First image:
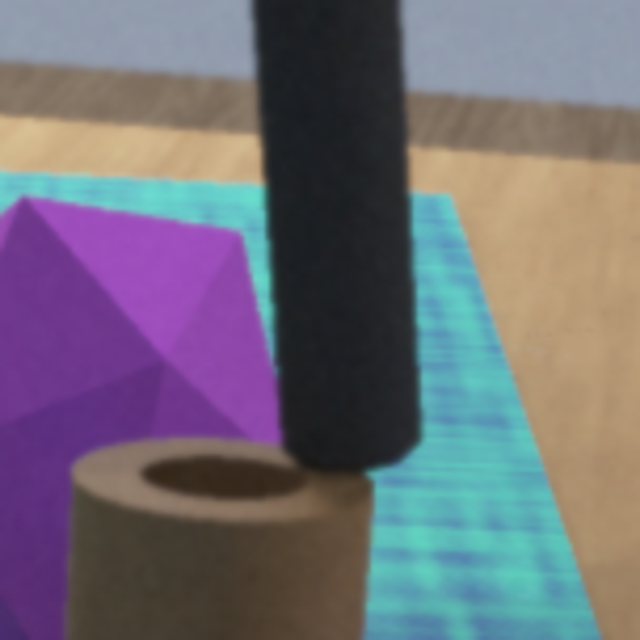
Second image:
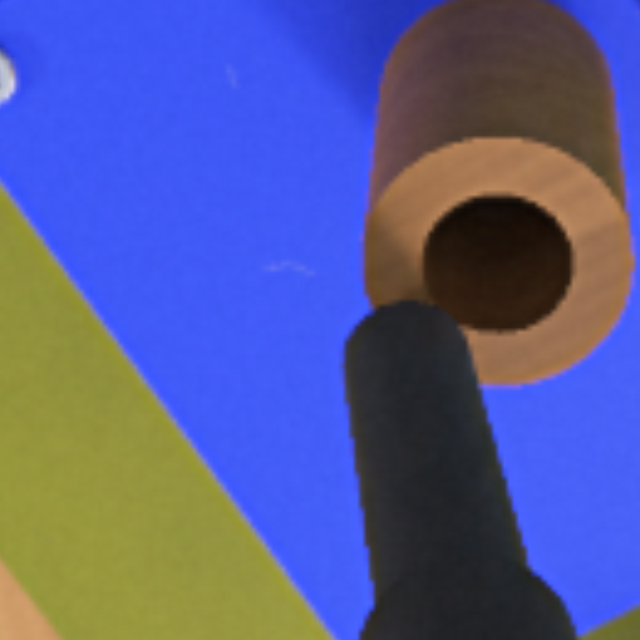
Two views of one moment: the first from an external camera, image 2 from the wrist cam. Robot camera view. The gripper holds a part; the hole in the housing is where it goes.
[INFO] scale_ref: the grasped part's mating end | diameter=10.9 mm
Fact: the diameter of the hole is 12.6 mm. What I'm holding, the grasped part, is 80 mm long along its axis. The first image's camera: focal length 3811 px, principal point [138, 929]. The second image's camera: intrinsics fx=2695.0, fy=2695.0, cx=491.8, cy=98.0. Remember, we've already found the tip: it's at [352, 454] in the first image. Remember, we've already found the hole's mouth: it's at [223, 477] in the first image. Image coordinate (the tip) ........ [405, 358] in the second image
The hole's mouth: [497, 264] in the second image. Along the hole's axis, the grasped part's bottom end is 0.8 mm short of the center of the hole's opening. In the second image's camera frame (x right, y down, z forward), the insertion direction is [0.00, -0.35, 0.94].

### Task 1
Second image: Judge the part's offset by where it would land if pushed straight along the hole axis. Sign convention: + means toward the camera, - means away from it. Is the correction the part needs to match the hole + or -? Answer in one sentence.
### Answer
The correction is +.
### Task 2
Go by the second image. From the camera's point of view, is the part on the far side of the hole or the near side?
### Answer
The far side
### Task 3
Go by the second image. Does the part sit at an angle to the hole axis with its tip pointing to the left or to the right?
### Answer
Left
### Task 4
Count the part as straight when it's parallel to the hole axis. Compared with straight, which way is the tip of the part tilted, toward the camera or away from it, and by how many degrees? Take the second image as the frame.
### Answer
Away from the camera, 6°
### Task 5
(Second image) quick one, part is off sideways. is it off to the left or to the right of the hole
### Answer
to the left
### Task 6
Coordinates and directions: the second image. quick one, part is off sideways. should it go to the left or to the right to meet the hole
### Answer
to the right
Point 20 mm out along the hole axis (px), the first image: [239, 209]
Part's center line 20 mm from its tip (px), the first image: [337, 195]
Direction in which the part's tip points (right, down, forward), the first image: [0.08, 0.89, 0.44]
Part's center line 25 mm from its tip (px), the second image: [428, 471]
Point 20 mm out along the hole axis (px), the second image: [498, 372]
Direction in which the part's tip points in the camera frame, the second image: [-0.10, -0.25, 0.96]
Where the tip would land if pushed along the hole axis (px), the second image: [405, 354]
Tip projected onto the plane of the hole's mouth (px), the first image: [351, 464]
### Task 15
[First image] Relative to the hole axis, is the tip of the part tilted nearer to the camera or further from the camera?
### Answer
Further
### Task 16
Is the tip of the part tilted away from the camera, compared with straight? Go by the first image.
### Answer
Yes
